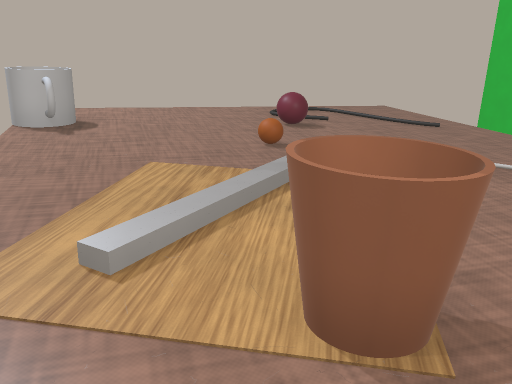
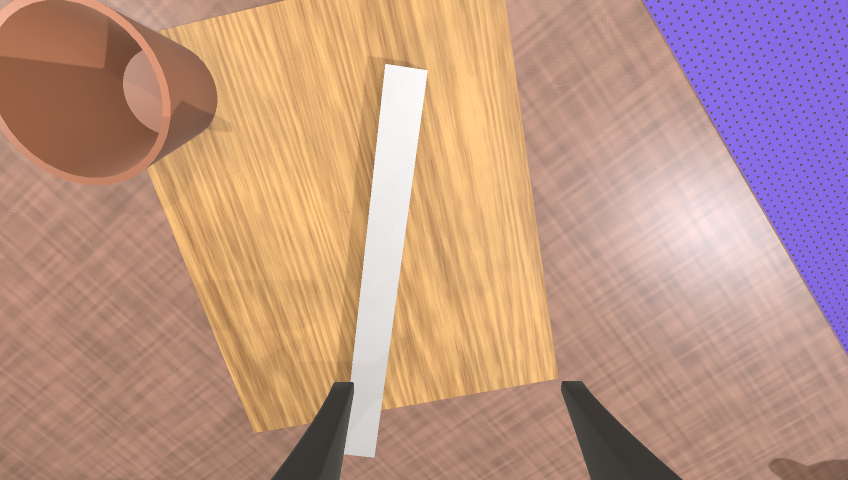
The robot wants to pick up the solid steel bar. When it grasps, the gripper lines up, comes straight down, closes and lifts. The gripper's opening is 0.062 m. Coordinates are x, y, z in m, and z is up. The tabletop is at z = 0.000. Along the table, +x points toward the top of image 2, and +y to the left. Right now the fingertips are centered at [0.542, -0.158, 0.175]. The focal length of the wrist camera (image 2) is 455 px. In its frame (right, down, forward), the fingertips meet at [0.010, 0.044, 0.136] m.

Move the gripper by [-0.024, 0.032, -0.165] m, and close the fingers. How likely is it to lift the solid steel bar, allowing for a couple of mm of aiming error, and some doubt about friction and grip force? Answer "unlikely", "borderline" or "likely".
borderline

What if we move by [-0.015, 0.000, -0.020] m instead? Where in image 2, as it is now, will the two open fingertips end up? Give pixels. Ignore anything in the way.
[364, 388] and [540, 387]

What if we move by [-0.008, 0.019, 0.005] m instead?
[286, 419] and [497, 418]

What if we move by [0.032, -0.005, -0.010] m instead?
[368, 276] and [577, 275]
